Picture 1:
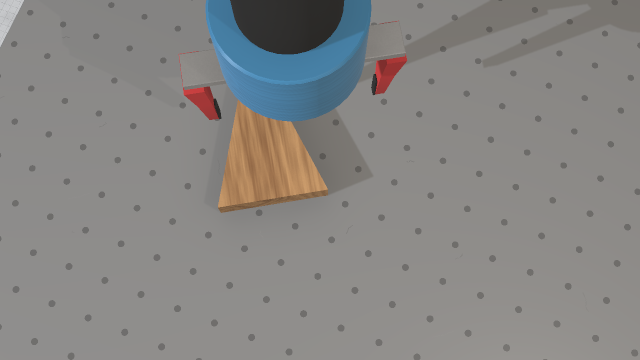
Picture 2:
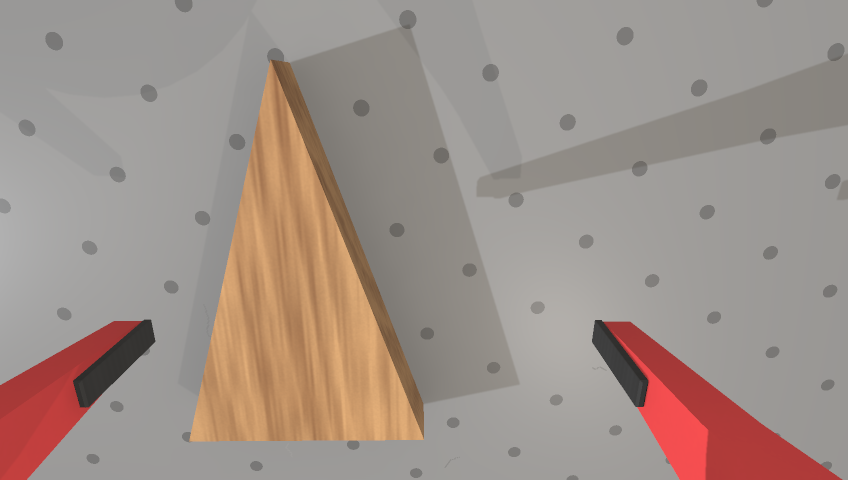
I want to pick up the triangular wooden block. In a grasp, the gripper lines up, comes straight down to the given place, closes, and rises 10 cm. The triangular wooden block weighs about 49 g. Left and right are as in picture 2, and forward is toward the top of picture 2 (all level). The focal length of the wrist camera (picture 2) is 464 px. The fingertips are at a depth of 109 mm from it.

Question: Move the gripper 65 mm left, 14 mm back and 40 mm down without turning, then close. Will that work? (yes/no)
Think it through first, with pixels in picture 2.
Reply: Open fingertips: [28, 308] and [347, 309]
Their height above the table: 5 mm
Way in: a finger hits the triangular wooden block at [345, 320].
Answer: no
